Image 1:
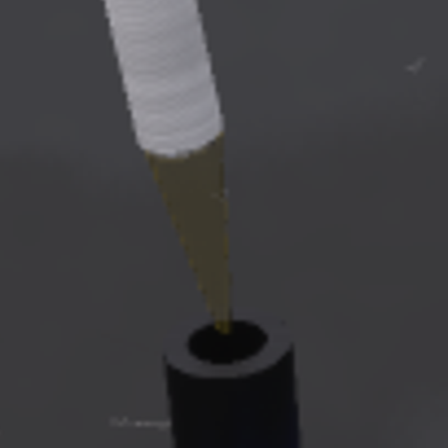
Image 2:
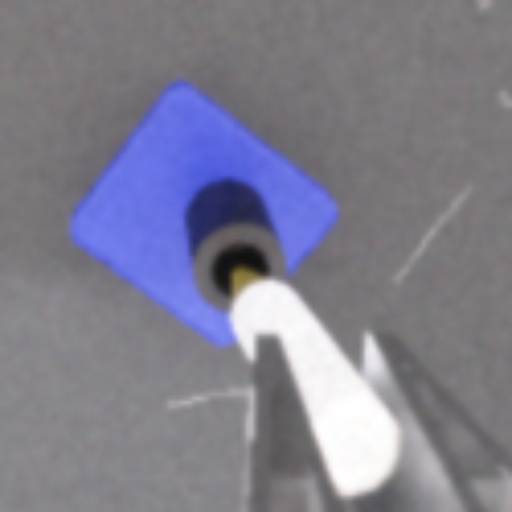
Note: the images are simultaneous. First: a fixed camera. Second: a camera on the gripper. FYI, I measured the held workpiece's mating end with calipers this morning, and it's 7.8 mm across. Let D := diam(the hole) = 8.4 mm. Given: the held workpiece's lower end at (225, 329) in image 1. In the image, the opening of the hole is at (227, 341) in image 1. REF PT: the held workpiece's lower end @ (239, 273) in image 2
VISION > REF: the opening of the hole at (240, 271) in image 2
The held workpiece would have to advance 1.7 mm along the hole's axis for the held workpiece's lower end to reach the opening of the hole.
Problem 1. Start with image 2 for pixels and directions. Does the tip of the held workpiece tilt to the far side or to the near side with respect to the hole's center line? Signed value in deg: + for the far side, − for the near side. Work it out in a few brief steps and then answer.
If it were straight, the held workpiece would be seen about 19° from end-on
It's seen about 15° from end-on
Its back end leans 19 - 15 = 4° to the near side, so its tip points to the far side
Final answer: 4

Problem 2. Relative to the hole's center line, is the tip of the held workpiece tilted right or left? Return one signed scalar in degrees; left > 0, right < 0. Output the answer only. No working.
5
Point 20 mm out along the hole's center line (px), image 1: (210, 175)
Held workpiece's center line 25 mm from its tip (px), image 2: (268, 319)
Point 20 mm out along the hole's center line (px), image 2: (253, 319)
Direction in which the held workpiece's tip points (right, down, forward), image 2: [-0.03, -0.33, 0.94]
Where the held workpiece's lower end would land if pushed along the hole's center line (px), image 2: (239, 270)
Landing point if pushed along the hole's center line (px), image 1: (226, 342)
